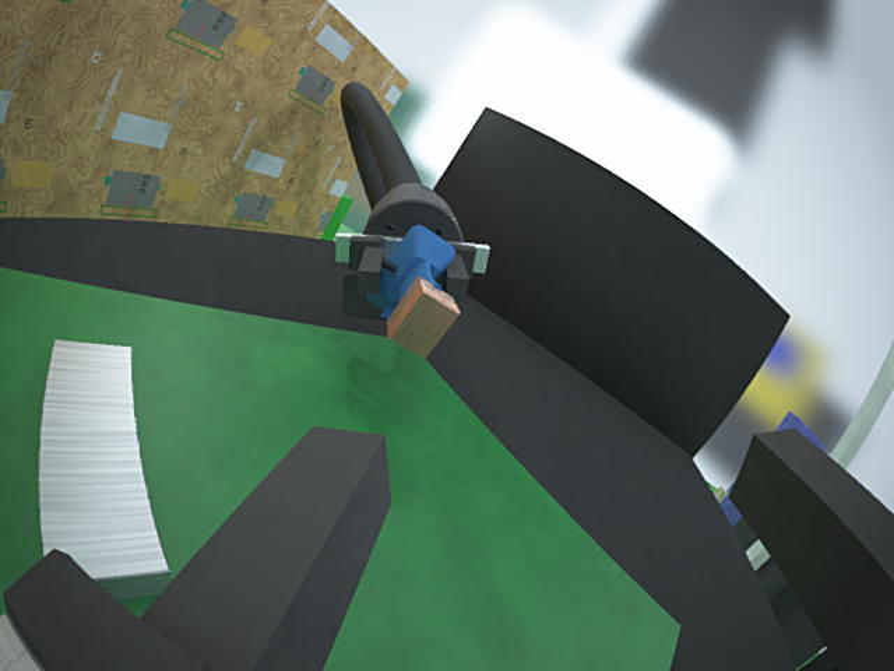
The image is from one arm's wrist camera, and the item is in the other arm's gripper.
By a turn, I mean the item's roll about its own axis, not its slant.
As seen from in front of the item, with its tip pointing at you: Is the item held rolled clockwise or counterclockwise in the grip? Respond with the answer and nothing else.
clockwise
